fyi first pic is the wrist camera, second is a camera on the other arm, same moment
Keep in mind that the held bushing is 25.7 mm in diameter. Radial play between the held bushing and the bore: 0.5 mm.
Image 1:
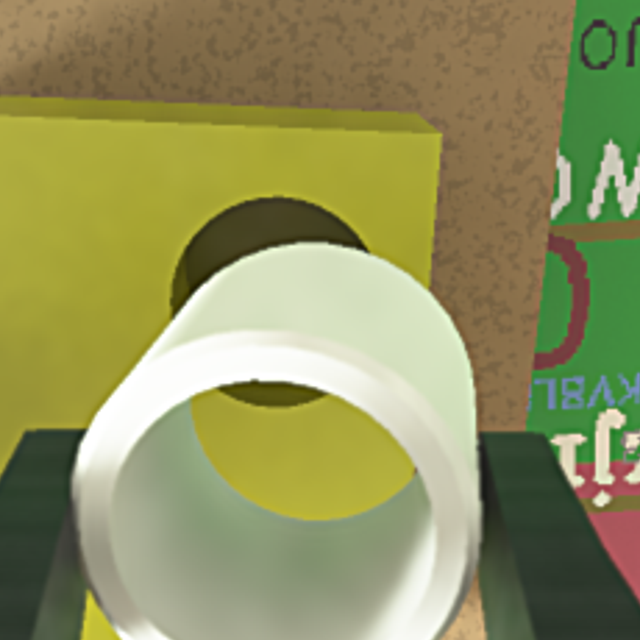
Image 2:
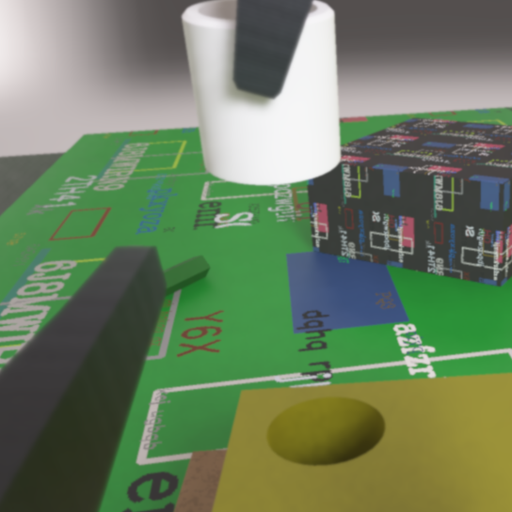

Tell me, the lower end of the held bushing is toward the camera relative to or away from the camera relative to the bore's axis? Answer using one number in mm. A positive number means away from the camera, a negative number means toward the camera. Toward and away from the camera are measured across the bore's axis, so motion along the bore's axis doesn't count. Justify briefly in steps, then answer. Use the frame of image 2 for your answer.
Image 2: leading end at [273, 158], bore at [326, 428]
Image 1: leading end at [313, 404], bore at [276, 305]
Let g be the gap along the axis, d the offset away from image 2's camera, and s the offset to the right in image 2
s ≈ -5.1 mm
In image 2 it looks 52.2 mm out along the axis: 0.82 g + 0.57 d + 0.01 s = 52.2
In image 1 it looks 3.2 mm across the axis (right is positive): 1.0 d + 0.09 s = 3.2
Solving: g = 61.2 mm, d = 3.7 mm
Answer: 3.7
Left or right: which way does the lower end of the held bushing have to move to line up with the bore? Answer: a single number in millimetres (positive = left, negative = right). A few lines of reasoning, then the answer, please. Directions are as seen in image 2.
Leading end at [273, 158], bore at [326, 428]
Gap along the axis ≈ 60.9 mm
Pushed straight in, it lands at [302, 422]
Its miss has a component of 22.6 px left
Scale that way ≈ 4.45 px/mm
Offset = 22.6 / 4.45 = 5.1 mm
Answer: -5.1
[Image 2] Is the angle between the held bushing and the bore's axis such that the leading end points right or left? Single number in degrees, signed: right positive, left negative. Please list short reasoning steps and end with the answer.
Leading end at [273, 158]
10 mm back along its center line: [268, 106]
If it were straight, that would be at [267, 104]
The difference has a component of 0.8 px right
At about 5.49 px/mm, that's 0.8 / 5.49 = 0.1 mm
Its back end leans asin(0.1 / 10) = 1° that way, so its leading end points left
Answer: -1
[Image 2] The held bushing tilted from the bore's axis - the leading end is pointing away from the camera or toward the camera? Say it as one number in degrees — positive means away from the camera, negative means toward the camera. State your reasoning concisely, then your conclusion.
Leading end at [273, 158]
10 mm back along its center line: [268, 106]
If it were straight, that would be at [267, 104]
The difference has a component of 1.1 px toward the camera
At about 0.94 px/mm, that's 1.1 / 0.94 = 1.2 mm
Its back end leans asin(1.2 / 10) = 7° that way, so its leading end points away from the camera
Answer: 7
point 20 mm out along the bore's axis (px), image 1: [275, 344]
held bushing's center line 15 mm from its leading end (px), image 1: [292, 470]
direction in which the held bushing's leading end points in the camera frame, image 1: [0.12, -0.41, 0.90]
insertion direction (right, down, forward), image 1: [0.00, -0.40, 0.92]
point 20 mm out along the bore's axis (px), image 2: [318, 351]
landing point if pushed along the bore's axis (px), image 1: [303, 263]
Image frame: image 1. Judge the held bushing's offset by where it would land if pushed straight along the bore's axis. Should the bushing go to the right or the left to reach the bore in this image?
The left
